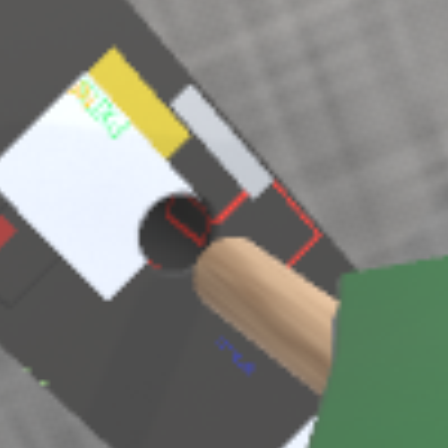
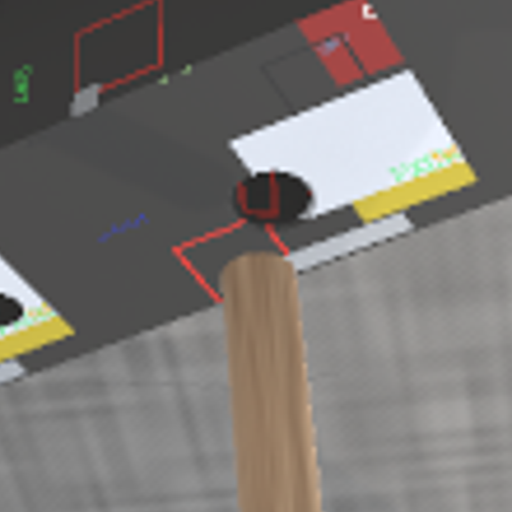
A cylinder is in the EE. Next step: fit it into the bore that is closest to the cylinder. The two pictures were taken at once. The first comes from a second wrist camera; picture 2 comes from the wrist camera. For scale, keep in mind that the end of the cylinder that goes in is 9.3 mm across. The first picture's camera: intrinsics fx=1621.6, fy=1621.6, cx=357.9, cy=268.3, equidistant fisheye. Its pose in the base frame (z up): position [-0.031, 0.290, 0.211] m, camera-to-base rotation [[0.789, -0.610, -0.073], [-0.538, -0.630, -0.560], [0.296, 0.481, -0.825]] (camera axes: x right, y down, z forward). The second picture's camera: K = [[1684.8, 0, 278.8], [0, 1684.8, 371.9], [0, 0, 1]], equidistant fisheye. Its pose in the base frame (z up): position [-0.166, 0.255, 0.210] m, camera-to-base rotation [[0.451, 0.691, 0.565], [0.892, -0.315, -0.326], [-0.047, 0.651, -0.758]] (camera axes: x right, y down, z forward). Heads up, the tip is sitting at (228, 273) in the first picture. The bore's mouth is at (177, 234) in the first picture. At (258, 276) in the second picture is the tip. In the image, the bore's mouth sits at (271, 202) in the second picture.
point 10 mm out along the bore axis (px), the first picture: (209, 260)
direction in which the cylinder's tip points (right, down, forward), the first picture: [-0.48, -0.30, 0.82]
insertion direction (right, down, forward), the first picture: [-0.47, -0.33, 0.82]
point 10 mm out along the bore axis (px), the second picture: (276, 261)
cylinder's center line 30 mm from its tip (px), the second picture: (277, 480)
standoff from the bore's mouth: 10.9 mm
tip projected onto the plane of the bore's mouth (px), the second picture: (254, 212)
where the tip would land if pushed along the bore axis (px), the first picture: (194, 245)

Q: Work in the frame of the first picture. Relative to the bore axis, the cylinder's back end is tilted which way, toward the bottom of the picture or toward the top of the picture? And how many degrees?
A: up, 1 degree

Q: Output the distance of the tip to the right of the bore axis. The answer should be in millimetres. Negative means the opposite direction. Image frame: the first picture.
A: 2.1

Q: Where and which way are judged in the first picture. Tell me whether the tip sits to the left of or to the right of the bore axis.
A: right

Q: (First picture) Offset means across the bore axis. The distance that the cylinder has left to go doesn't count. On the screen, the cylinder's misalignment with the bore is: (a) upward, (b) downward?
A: (b) downward

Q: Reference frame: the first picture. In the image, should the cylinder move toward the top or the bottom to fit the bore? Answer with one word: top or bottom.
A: top

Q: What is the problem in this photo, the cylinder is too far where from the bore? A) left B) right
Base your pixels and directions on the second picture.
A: A
